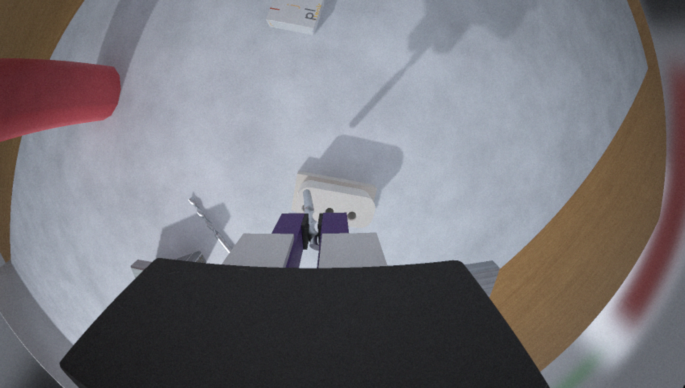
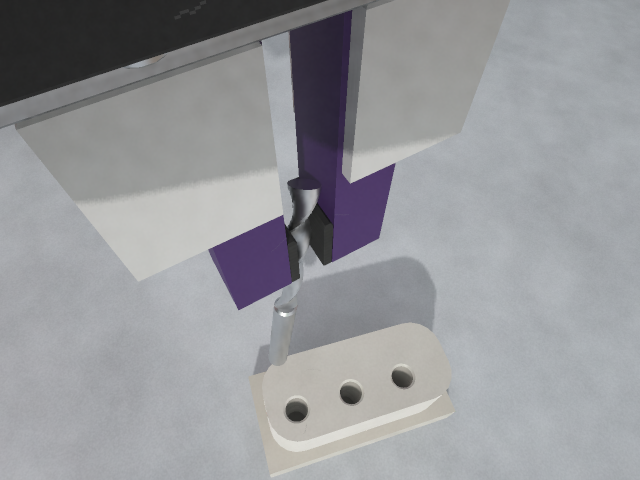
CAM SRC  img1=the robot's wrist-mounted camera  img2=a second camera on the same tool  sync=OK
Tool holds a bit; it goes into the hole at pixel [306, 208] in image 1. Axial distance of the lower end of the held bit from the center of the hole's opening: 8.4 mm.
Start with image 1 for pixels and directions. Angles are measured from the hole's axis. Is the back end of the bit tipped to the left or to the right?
right
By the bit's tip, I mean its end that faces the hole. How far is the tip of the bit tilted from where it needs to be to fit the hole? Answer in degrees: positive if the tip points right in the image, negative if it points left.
-5°
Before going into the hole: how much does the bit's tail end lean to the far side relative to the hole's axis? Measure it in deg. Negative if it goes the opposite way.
-1
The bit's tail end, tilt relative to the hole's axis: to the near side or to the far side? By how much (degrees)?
1 deg to the near side
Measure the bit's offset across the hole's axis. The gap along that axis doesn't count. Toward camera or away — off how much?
15.8 mm toward the camera.
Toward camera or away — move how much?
15.8 mm away from the camera.
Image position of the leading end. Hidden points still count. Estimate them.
(306, 192)
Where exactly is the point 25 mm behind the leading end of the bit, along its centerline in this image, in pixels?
(308, 204)
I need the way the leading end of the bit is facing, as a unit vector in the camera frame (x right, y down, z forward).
[-0.16, -0.29, 0.94]
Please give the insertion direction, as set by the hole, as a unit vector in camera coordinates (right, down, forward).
[-0.08, -0.30, 0.95]
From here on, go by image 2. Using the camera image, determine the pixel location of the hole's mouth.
(296, 409)
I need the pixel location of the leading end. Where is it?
(277, 357)
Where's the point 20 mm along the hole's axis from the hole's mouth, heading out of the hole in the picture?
(297, 393)
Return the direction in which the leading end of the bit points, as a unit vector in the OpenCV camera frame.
[-0.13, 0.59, 0.80]
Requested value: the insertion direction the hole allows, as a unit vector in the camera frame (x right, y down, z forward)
[-0.06, 0.55, 0.83]
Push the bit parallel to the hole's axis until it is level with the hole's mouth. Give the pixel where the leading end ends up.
(278, 365)
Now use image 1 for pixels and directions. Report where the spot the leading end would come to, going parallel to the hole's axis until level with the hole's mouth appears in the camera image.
(307, 189)
